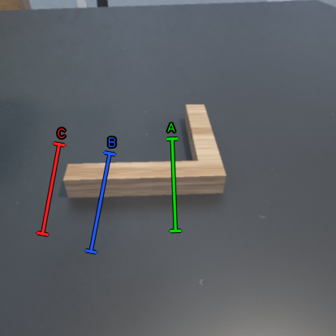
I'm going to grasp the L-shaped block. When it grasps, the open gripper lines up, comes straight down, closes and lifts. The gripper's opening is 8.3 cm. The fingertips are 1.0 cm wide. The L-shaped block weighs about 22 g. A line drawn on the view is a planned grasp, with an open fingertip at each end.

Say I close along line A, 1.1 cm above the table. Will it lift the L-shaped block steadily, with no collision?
Yes
